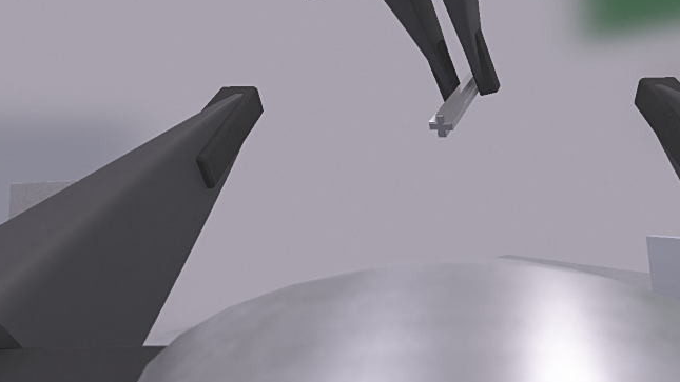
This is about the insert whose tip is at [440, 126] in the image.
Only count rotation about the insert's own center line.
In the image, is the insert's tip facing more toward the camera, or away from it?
Toward
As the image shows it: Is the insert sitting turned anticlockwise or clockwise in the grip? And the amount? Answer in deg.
Clockwise, 14 degrees
